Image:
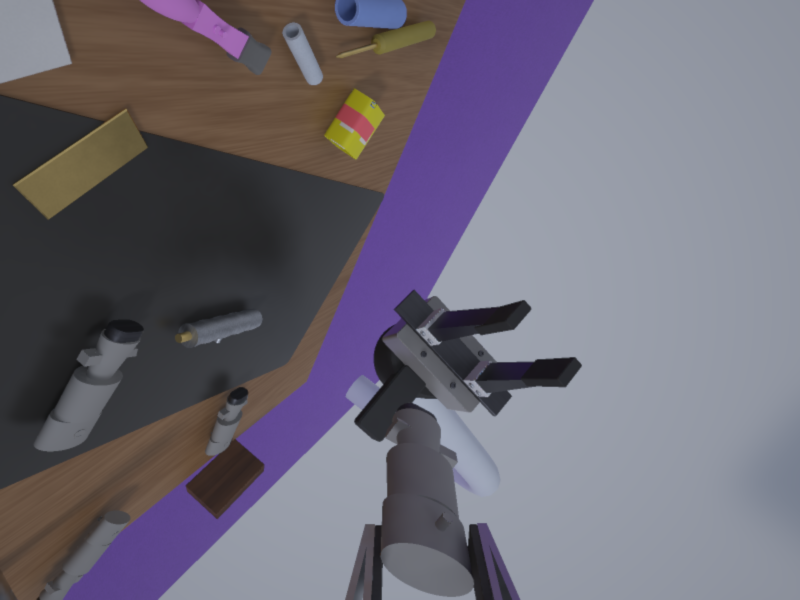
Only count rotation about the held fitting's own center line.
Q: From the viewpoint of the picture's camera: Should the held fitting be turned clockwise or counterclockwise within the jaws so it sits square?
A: Counterclockwise
